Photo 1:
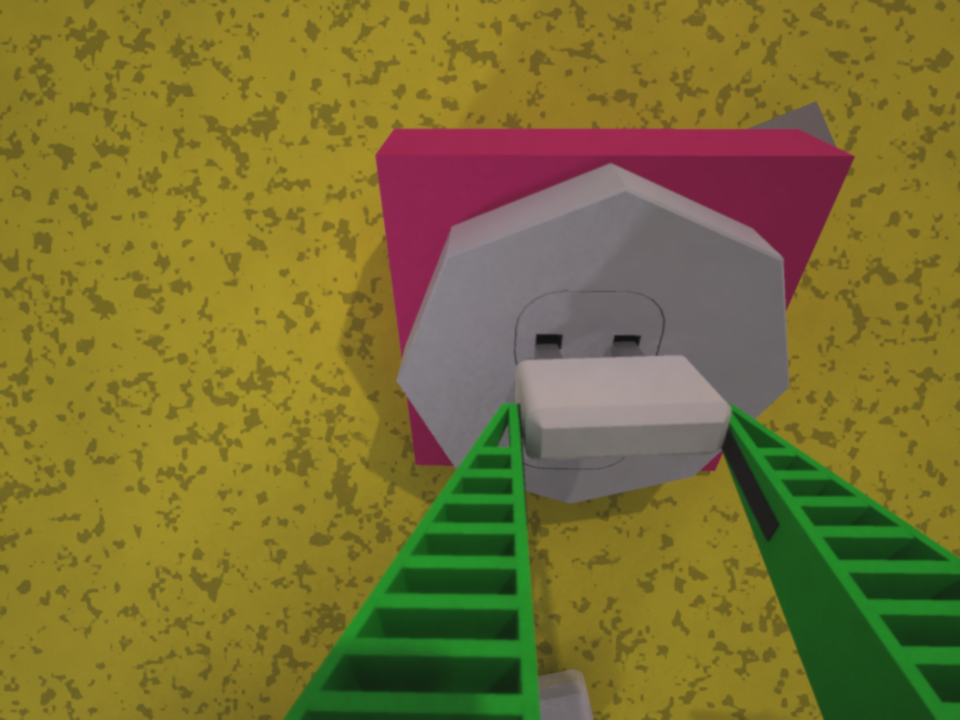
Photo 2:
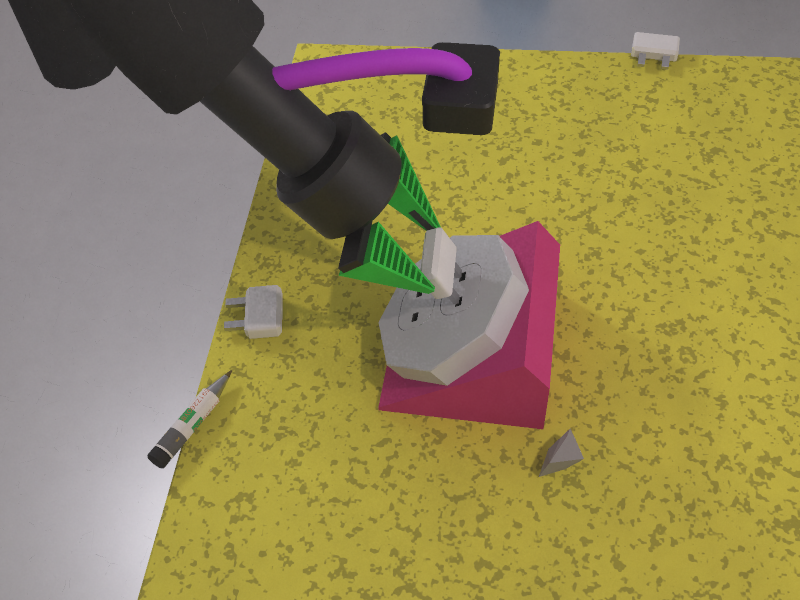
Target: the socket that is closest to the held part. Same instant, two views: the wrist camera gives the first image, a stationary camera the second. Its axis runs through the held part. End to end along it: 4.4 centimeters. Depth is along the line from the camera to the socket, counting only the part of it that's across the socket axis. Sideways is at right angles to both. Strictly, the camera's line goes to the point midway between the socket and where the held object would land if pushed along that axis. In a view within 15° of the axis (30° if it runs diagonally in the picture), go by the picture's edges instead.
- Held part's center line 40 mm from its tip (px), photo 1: [625, 429]
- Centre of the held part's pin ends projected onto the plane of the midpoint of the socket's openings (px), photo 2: [459, 288]
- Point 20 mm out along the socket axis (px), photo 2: [443, 273]

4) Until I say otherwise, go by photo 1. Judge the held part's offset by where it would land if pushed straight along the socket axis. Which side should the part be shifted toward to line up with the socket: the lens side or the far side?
the lens side
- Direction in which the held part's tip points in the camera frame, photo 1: [-0.03, -0.45, 0.89]
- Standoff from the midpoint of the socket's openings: 1.3 mm

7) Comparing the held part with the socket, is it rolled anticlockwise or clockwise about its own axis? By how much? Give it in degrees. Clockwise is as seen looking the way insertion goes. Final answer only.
Anticlockwise, 1°

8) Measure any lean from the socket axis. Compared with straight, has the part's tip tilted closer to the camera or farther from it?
Farther from the camera.

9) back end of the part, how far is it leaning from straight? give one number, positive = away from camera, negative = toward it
-9°
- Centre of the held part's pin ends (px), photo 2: [458, 287]
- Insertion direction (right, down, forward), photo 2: [0.63, 0.54, 0.56]
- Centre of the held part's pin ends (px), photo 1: [583, 348]
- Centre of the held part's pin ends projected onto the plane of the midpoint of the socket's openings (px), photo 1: [583, 345]
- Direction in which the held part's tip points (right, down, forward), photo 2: [0.49, 0.53, 0.69]
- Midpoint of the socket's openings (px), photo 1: [587, 342]
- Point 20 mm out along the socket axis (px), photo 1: [598, 388]
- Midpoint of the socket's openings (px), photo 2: [460, 289]
